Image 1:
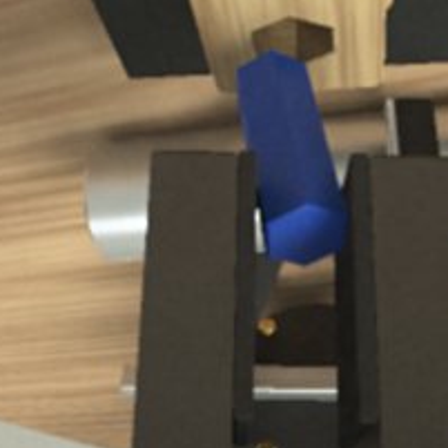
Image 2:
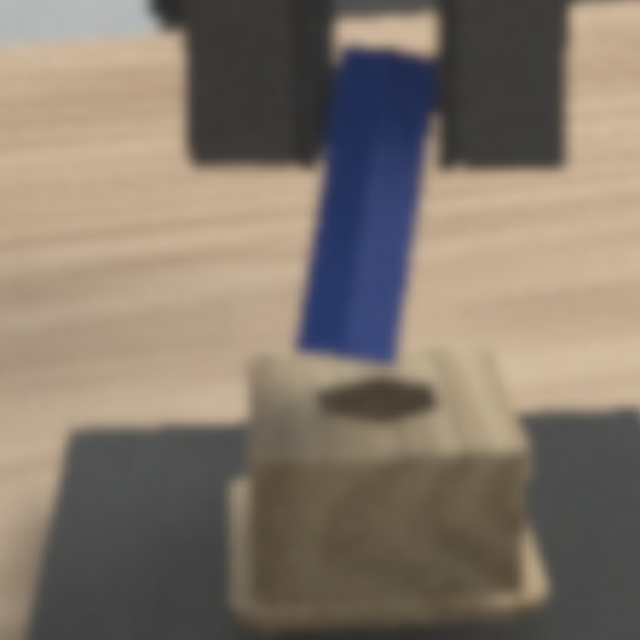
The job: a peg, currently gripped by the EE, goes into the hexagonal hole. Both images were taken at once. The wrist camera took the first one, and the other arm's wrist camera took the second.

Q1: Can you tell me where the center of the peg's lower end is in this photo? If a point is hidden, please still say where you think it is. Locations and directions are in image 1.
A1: [270, 79]

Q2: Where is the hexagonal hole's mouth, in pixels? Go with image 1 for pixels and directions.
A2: [292, 43]

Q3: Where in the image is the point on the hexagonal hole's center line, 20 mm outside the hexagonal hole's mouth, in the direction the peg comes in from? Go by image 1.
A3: [293, 171]

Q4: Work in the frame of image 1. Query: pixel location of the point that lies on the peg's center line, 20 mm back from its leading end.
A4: [292, 177]

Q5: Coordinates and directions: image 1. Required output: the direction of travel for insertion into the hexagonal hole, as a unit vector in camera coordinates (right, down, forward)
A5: [0.03, -0.91, 0.41]

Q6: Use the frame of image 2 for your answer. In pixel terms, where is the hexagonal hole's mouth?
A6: [378, 398]

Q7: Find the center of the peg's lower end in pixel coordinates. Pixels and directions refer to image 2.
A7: [345, 360]

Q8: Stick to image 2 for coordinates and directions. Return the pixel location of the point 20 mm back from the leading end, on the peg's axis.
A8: [376, 157]

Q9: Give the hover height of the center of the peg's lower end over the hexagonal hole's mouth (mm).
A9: 4.8

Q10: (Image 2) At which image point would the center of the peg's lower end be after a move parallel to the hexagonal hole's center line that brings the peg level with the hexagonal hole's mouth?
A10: [346, 406]

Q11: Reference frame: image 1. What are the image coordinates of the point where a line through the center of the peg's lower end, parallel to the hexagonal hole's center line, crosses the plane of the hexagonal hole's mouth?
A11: [270, 51]

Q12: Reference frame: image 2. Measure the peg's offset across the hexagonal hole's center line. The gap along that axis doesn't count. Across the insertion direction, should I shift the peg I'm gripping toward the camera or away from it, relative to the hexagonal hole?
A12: I should shift it away from the camera.

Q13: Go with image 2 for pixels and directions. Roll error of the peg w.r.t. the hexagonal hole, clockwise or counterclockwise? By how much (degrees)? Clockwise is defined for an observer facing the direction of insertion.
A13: 8° clockwise

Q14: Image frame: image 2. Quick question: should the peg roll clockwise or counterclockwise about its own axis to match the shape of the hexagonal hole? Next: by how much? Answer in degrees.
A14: 8° counterclockwise

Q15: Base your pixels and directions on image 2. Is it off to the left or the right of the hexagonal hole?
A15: left

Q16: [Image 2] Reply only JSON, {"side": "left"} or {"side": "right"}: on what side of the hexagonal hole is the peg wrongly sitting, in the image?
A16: {"side": "left"}

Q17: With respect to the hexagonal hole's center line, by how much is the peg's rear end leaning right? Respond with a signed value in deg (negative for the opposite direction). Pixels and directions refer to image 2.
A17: 9

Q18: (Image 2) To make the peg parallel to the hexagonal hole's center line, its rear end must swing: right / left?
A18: left

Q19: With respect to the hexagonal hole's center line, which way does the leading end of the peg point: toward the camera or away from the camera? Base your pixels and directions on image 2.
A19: toward

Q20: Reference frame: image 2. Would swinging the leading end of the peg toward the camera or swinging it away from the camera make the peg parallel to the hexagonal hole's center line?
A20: away

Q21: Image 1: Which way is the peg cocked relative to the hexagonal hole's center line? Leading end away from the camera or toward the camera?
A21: away
